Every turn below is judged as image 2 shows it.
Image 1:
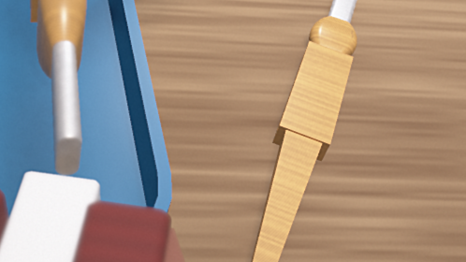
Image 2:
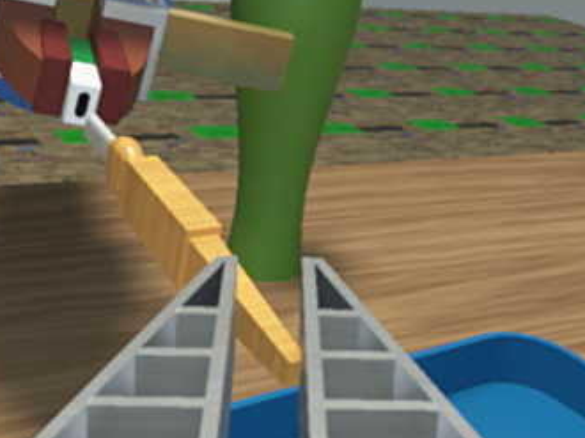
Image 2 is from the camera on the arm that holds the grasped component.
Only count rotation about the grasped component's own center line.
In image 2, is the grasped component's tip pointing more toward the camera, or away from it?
away

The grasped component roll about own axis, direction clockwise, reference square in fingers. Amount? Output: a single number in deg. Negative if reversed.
9
